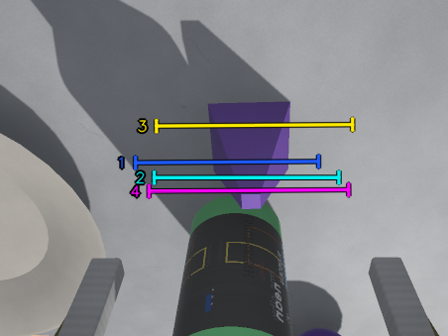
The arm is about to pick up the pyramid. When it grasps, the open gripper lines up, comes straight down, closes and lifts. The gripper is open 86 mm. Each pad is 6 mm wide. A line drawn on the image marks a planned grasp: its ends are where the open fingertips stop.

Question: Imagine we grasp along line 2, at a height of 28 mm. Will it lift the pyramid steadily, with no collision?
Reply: Yes.
